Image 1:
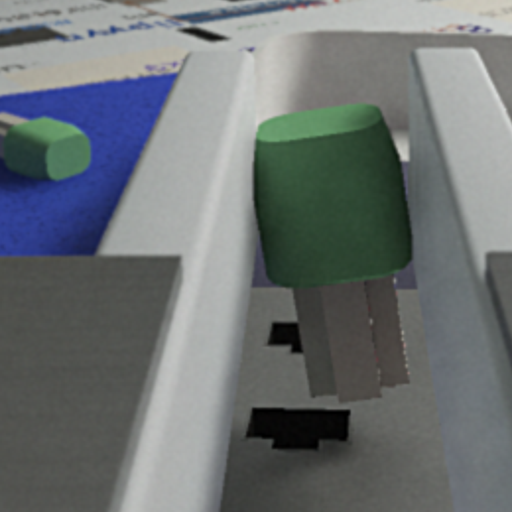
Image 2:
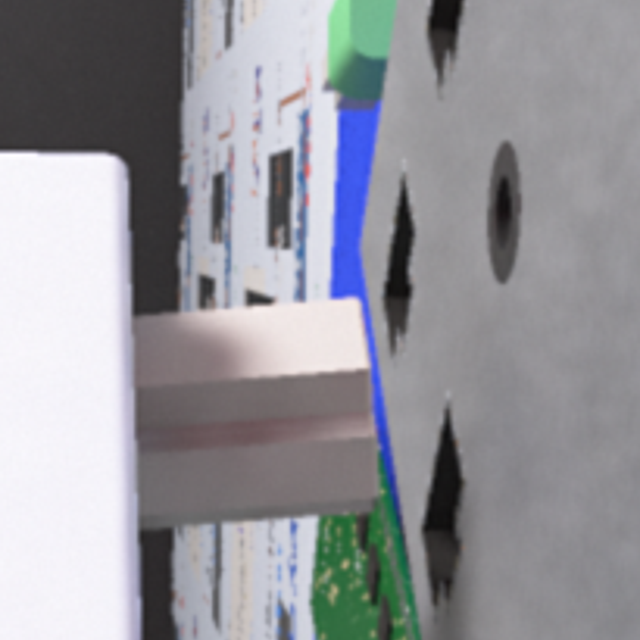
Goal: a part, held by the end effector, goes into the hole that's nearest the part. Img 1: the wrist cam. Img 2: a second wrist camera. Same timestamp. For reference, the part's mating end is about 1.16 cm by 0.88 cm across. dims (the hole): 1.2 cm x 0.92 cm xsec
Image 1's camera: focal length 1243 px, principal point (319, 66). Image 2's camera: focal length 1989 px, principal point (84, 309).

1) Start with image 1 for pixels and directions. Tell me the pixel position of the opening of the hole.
(298, 424)

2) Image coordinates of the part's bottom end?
(359, 378)

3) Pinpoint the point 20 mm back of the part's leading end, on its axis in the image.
(334, 221)

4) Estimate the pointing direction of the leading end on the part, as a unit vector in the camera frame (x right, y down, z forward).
[0.15, 0.96, 0.24]

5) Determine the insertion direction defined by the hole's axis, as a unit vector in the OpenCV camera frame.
[0.01, 0.97, 0.25]

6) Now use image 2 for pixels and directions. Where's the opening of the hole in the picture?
(441, 507)

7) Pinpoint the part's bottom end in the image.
(369, 405)

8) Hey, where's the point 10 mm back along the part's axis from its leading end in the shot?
(205, 418)

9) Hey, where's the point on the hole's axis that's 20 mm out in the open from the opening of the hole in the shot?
(122, 502)

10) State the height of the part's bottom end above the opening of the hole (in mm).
5.2

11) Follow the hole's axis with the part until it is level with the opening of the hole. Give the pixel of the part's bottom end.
(454, 407)

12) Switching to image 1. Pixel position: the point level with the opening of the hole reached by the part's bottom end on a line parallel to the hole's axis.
(359, 418)

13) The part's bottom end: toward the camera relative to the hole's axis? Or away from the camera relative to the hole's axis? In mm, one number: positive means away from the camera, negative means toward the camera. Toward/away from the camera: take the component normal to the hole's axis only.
+1.2

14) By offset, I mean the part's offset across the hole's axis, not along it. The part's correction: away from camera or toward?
Toward the camera.

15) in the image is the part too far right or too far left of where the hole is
too far right

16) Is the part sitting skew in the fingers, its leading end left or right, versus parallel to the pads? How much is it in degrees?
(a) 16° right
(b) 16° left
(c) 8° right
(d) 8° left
c

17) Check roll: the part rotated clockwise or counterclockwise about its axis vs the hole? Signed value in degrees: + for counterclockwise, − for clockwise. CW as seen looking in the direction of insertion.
+4

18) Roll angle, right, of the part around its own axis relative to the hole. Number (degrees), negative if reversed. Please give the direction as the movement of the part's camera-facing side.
+4

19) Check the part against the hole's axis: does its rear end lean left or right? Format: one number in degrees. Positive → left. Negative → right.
+8

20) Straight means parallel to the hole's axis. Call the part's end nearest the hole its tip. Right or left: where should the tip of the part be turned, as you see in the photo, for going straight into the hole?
left

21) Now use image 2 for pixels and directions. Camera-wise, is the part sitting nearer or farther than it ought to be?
nearer
